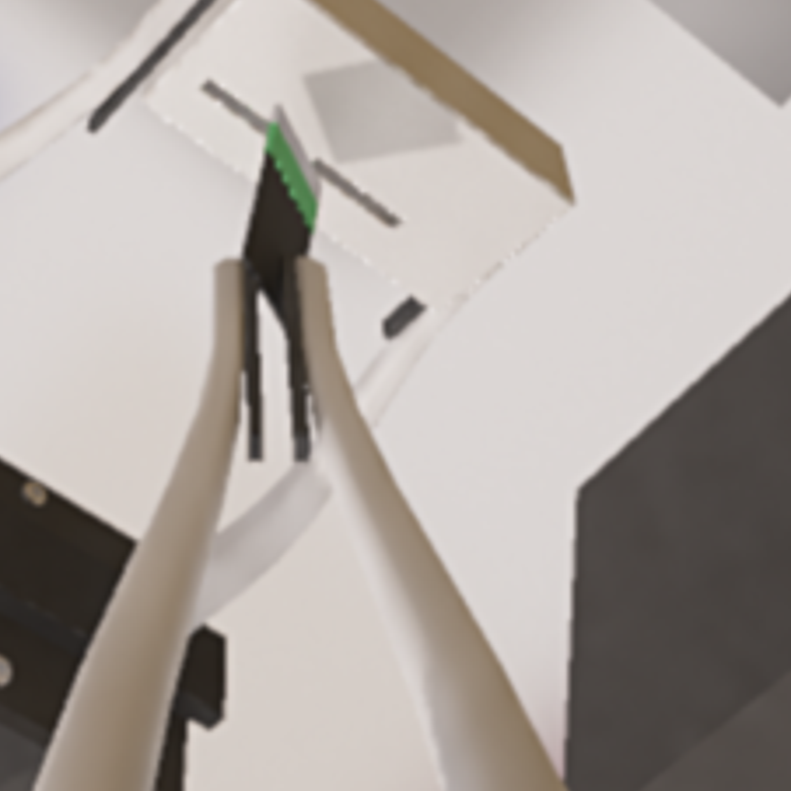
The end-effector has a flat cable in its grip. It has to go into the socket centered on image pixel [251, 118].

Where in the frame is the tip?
(298,146)
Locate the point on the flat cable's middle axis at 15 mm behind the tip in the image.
(283,219)
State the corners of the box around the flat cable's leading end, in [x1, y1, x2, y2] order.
[273, 102, 323, 188]
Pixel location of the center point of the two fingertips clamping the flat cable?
(268,266)
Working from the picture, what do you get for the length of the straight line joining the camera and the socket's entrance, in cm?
18.8 cm
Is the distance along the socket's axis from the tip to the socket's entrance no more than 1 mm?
no
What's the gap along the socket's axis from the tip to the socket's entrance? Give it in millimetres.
5 mm
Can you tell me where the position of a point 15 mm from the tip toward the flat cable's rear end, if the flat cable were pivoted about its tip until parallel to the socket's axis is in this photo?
(294,211)
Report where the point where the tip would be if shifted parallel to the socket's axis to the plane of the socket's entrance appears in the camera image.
(300,127)
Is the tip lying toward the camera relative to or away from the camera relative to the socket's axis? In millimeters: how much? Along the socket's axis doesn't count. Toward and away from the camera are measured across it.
1 mm away
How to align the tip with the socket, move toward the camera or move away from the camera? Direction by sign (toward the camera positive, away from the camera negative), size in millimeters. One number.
1
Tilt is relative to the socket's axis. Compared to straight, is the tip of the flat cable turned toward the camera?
Yes
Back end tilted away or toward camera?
away
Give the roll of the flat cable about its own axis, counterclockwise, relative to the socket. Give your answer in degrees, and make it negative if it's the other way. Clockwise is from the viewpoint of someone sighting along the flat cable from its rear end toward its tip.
-28.2
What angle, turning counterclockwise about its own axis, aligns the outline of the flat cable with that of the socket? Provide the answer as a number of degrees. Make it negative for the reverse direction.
28.2
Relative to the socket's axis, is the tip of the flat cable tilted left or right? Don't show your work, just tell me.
right
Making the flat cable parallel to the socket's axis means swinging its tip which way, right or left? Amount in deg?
4.8° left
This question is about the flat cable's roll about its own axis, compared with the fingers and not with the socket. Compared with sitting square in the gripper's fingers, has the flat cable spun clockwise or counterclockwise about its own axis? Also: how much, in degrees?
23.6° counterclockwise
